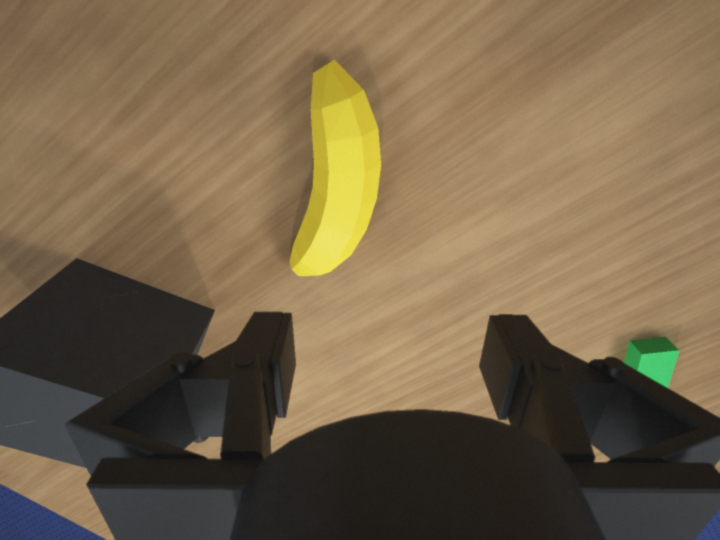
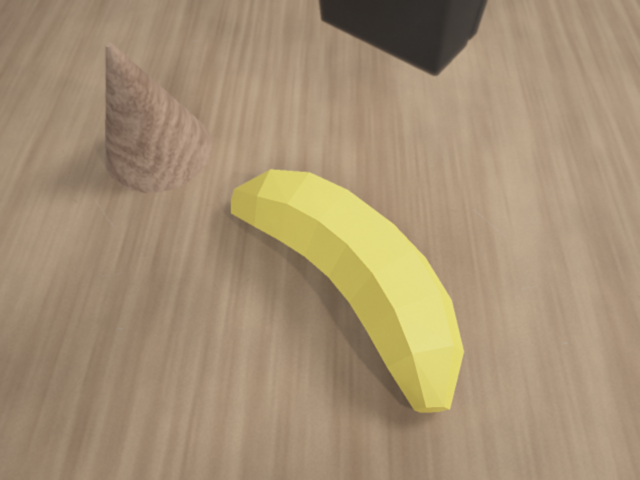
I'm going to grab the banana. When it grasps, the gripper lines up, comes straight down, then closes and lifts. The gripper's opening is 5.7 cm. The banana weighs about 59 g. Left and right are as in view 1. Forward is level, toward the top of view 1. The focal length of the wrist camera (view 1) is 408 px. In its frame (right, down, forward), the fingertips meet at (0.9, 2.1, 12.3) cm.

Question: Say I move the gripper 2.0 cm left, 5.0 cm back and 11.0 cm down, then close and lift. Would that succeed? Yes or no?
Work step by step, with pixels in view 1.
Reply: Open fingertips: (293, 285) and (389, 286)
Their height above the table: 0.9 cm
Way in: clear.
The fingers overlap it by 0.5 cm from their tips.
They only catch its edge, so the first finger pushes it aside.
Answer: No
